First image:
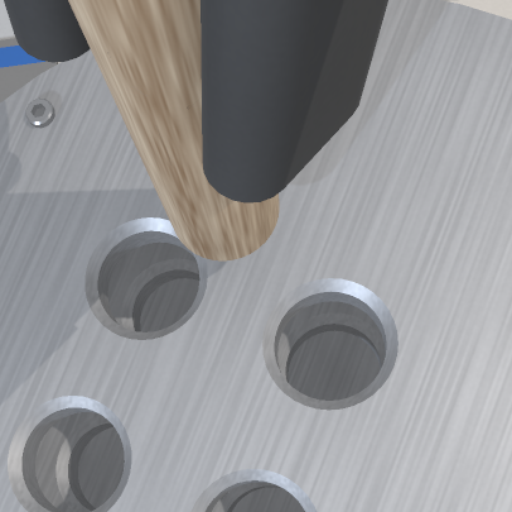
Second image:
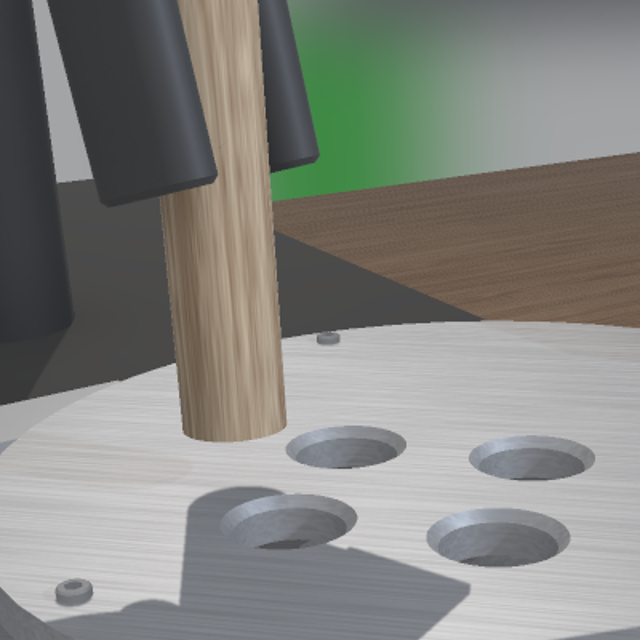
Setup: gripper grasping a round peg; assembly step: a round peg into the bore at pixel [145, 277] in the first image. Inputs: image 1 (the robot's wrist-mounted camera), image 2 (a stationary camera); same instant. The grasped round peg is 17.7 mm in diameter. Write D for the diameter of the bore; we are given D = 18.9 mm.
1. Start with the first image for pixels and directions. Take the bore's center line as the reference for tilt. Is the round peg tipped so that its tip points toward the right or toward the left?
Its tip points toward the left.
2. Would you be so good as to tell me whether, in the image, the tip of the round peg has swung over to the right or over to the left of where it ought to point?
It has swung 3° over to the left.
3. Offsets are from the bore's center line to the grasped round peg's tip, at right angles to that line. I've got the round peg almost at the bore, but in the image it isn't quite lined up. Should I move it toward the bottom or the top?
bottom
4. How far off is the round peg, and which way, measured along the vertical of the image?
7.3 mm toward the top
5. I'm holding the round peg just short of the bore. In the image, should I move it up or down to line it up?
down
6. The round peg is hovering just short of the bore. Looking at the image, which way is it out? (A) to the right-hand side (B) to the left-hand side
A
